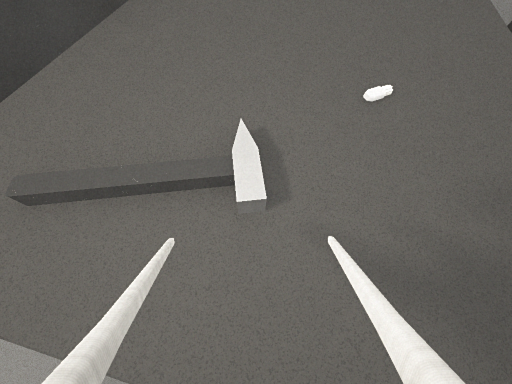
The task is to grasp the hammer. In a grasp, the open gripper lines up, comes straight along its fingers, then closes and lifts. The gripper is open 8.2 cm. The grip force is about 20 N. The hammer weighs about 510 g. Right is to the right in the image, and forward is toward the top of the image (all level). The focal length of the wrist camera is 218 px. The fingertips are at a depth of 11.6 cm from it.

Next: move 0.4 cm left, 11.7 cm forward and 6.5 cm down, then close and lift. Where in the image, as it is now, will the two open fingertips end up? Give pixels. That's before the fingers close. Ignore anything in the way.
[210, 150] and [288, 149]

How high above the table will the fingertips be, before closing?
2.0 cm

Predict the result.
It's held firmly, and lifts cleanly.

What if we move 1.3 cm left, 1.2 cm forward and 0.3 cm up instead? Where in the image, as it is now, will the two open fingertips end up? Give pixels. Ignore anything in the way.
[152, 218] and [302, 216]

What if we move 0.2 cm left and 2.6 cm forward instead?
[179, 197] and [318, 196]
